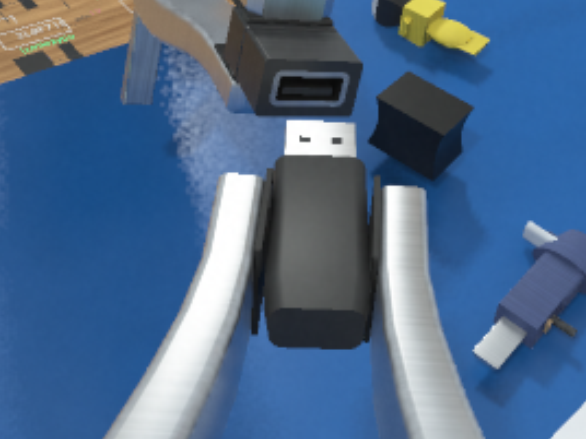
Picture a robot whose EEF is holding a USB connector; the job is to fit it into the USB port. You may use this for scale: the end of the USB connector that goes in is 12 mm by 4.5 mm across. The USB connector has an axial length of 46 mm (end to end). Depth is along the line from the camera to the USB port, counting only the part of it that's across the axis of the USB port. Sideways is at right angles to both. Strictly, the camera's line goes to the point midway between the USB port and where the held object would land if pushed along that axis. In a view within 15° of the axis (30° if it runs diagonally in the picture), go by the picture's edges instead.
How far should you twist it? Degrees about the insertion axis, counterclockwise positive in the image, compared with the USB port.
-9
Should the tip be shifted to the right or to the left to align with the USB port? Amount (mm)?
right, 2.5 mm
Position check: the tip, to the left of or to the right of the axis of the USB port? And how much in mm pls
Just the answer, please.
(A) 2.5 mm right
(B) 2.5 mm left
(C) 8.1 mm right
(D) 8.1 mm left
B
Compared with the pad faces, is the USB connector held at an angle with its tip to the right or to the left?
left
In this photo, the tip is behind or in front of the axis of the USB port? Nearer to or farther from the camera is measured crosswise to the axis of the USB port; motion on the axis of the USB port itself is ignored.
behind
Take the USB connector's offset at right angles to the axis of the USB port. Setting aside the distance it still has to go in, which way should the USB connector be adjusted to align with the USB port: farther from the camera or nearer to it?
Nearer
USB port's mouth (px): [309, 88]
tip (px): [320, 131]
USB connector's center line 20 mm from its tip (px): [318, 205]
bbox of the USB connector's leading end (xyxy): [284, 119, 355, 144]
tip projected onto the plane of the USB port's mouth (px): [305, 107]
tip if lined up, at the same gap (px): [325, 112]
